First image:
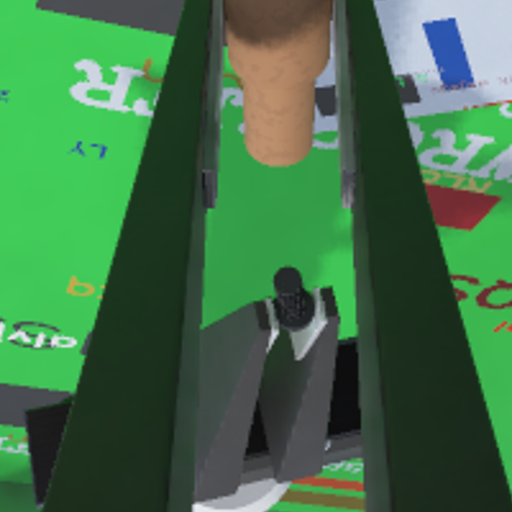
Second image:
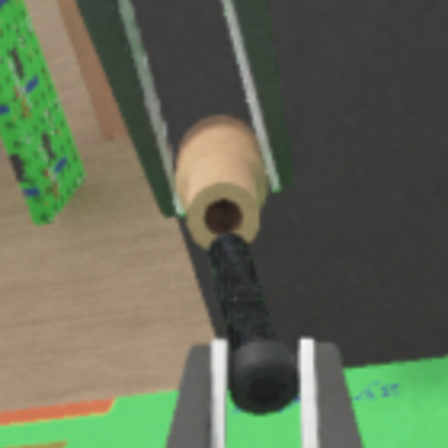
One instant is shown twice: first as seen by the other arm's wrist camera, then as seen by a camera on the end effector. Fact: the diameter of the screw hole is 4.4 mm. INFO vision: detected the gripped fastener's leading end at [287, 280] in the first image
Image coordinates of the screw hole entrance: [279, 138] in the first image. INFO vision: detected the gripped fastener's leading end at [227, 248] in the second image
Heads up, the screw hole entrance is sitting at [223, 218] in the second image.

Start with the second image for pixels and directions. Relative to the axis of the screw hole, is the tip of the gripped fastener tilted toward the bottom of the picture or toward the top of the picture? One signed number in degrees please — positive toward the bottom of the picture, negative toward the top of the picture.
-18
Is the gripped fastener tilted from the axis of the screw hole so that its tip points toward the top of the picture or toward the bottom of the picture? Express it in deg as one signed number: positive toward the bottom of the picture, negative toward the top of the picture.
-18
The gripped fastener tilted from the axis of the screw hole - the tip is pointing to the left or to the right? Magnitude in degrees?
Left, 8°
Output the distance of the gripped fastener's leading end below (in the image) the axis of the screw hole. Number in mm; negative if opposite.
-4
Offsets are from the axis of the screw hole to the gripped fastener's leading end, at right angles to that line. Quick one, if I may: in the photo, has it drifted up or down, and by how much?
Up, 4 mm
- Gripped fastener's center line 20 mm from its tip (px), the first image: [294, 309]
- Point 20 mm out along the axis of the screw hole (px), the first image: [279, 234]
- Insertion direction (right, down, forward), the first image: [0.00, -0.69, -0.72]
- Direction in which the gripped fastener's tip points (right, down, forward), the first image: [-0.06, -0.41, -0.91]
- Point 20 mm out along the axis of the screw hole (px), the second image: [225, 271]
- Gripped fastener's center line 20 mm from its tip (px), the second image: [264, 383]
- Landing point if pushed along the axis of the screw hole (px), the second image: [224, 184]
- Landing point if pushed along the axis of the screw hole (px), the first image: [288, 164]
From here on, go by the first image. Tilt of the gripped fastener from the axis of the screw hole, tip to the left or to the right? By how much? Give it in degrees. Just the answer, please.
Left, 3°
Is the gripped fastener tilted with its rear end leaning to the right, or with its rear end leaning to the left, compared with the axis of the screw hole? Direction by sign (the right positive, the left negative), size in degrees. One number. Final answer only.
3
